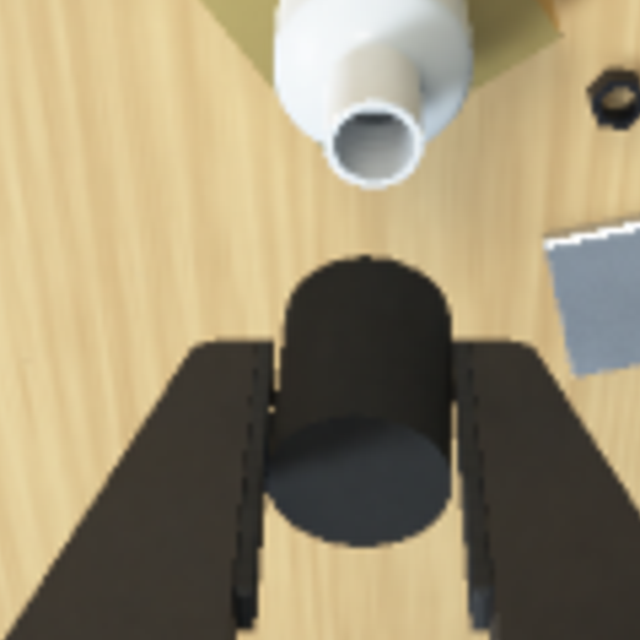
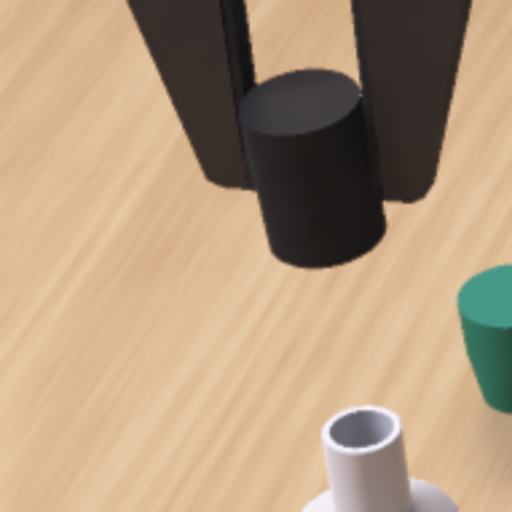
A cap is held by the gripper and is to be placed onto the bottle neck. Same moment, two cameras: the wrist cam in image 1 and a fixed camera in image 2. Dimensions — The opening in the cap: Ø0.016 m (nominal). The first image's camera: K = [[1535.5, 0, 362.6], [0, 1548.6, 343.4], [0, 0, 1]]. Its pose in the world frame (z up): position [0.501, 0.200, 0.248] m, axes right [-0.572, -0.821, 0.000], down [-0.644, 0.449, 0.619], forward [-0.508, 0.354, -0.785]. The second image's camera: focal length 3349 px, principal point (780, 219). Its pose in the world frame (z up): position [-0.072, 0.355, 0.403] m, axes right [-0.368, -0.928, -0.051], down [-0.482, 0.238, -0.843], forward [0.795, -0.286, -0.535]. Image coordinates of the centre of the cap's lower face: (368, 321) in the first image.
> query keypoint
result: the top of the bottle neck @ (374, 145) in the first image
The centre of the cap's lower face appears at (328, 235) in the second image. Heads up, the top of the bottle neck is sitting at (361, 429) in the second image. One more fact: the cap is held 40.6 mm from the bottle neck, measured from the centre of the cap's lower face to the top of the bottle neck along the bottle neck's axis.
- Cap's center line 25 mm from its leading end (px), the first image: (359, 470)
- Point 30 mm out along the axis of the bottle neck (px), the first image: (375, 269)
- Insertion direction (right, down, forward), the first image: [0.00, -0.62, 0.79]
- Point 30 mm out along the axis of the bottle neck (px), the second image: (341, 287)
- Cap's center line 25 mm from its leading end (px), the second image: (301, 112)
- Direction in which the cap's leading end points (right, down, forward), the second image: [0.10, 0.82, 0.57]
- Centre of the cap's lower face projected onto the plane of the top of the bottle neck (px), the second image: (356, 428)
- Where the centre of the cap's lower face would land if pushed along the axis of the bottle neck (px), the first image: (367, 146)

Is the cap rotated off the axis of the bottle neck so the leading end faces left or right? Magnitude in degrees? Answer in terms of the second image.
Right, 3.2 degrees

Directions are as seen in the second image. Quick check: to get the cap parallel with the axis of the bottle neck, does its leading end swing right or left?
Left

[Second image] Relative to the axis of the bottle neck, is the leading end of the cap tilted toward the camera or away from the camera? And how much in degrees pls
Away, 1.6 degrees
